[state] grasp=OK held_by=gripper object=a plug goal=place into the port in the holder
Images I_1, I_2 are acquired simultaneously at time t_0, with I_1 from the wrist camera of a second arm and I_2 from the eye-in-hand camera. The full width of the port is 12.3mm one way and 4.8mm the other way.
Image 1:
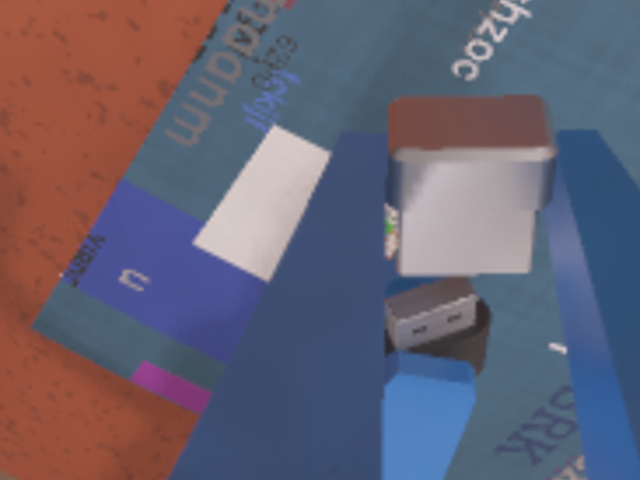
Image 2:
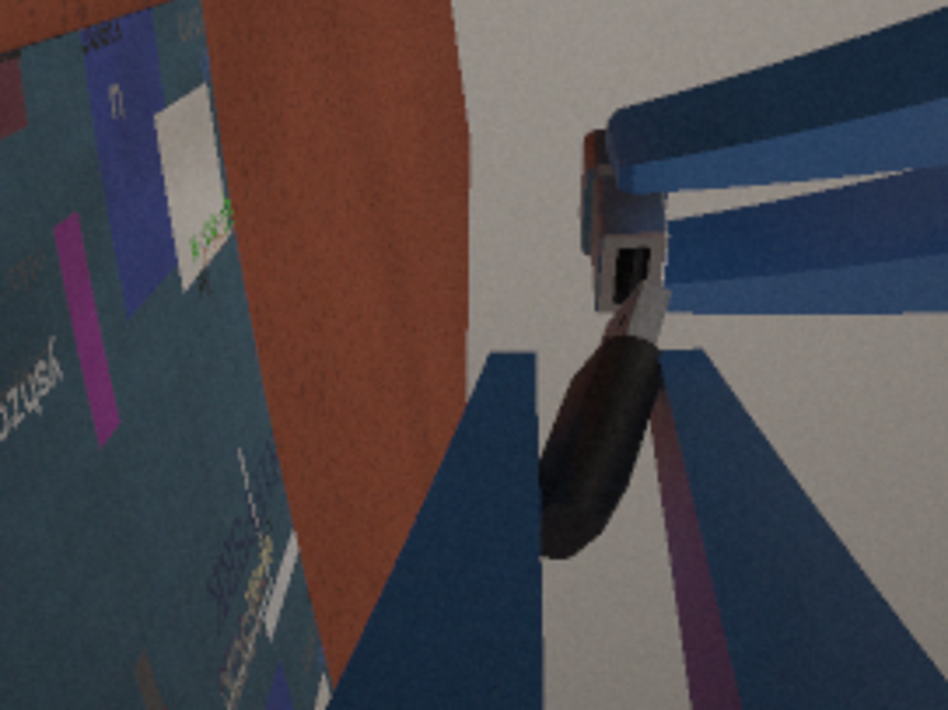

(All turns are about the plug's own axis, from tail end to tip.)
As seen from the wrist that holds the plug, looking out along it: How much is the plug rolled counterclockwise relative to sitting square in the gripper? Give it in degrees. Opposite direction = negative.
-21

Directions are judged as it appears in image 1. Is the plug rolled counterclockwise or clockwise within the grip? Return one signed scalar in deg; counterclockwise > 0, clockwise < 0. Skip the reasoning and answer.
21

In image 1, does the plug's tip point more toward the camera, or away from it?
toward
